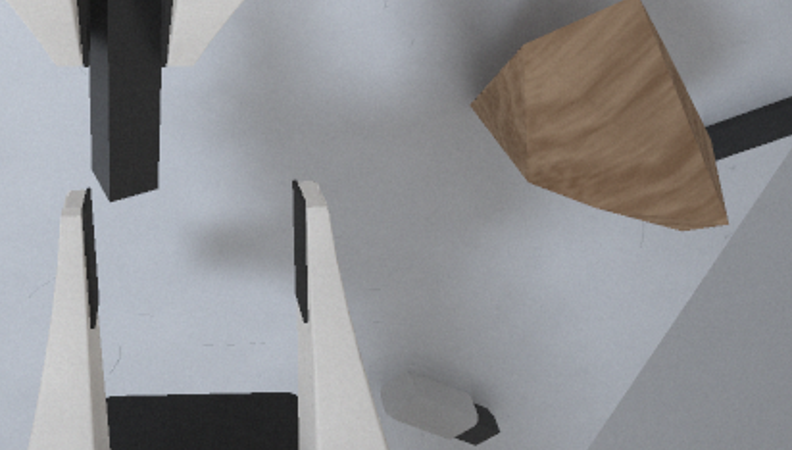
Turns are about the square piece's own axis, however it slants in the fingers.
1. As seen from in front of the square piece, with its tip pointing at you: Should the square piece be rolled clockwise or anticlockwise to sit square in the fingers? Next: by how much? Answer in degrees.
anticlockwise, 22.0°
